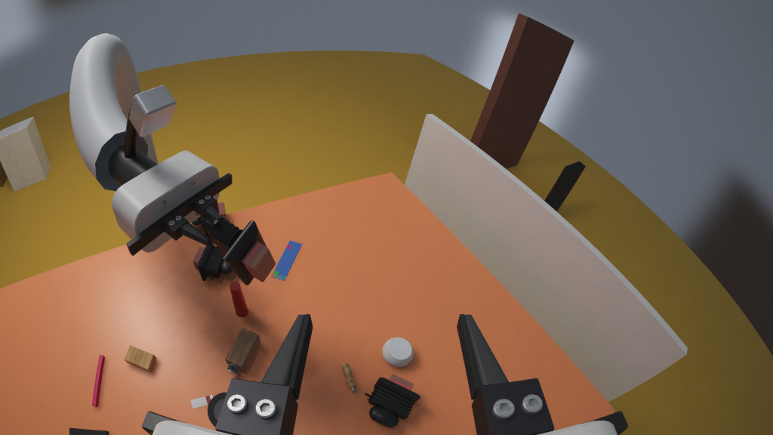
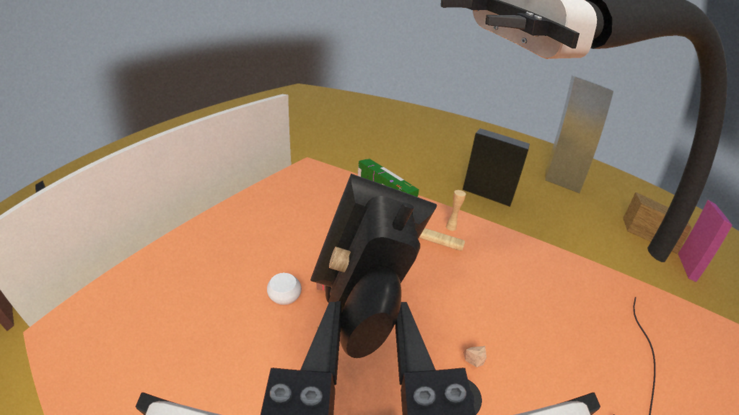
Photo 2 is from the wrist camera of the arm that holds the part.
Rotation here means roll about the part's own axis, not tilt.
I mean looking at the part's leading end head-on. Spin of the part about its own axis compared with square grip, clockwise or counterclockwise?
Counterclockwise
